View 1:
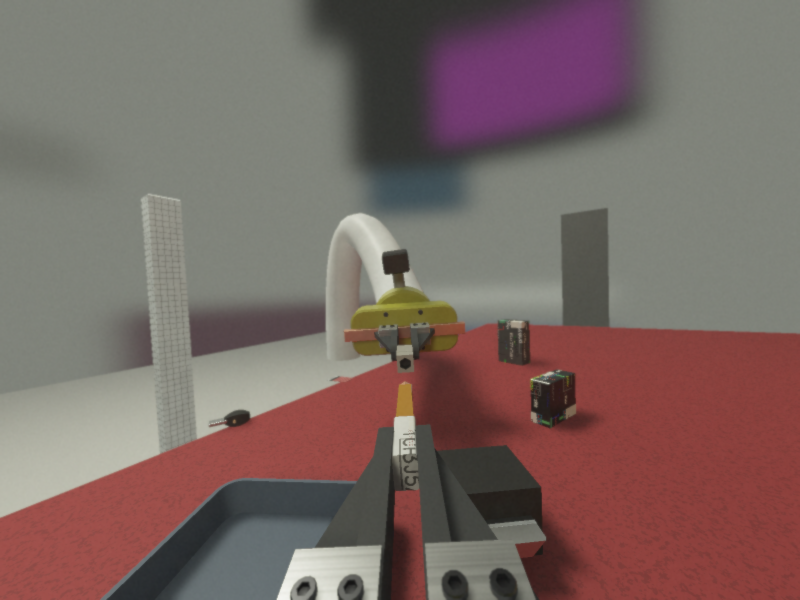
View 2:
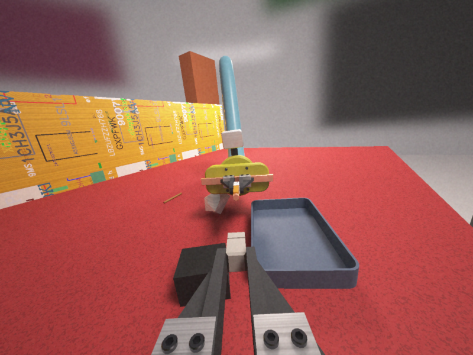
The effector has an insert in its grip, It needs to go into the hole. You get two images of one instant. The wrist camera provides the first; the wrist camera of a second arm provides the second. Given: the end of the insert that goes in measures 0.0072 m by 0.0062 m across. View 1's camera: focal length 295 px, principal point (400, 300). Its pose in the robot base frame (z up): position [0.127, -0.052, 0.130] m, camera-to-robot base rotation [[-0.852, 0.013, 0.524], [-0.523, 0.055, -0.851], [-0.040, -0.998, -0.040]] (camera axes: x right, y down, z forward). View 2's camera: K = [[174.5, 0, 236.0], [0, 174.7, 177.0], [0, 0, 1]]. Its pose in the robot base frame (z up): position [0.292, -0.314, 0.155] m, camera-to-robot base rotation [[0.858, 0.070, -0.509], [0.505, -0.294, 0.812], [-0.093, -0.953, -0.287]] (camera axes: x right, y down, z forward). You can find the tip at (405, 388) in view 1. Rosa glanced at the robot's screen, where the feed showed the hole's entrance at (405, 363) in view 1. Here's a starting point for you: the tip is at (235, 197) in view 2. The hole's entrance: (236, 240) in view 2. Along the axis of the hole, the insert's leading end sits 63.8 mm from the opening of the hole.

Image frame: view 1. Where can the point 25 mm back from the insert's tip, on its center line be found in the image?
(405, 416)

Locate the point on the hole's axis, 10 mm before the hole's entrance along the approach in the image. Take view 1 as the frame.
(405, 369)

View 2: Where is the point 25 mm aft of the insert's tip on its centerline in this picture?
(236, 191)

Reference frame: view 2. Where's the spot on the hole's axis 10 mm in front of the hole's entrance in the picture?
(236, 233)

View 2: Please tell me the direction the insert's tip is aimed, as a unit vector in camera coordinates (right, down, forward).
[-0.01, 0.17, -0.99]

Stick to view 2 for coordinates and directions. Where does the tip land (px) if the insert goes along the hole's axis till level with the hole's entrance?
(235, 225)

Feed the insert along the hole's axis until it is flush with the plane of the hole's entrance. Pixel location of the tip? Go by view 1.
(404, 347)

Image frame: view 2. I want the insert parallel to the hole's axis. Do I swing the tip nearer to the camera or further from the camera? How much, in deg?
1 deg further

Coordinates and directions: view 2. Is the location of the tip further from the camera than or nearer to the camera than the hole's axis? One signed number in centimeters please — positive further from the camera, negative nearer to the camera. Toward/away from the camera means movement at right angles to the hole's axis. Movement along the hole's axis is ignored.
-1.18

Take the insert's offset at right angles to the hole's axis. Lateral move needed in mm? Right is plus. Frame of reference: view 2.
1.2 mm

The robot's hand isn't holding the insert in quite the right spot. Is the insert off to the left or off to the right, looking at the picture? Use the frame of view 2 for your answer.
It's off to the left.
